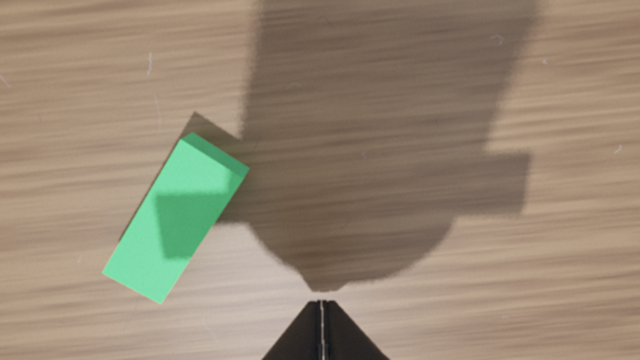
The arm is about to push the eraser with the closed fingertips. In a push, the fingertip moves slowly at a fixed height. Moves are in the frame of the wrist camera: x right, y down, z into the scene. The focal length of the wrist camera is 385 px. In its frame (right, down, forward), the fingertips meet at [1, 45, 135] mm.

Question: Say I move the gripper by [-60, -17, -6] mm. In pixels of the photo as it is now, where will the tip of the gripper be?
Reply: [144, 262]

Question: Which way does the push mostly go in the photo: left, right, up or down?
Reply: left

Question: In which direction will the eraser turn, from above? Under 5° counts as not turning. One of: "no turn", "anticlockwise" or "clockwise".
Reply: clockwise

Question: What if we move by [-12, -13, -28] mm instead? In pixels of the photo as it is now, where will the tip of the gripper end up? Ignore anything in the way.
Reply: [279, 292]

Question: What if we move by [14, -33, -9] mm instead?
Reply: [364, 214]

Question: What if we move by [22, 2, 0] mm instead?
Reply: [384, 312]
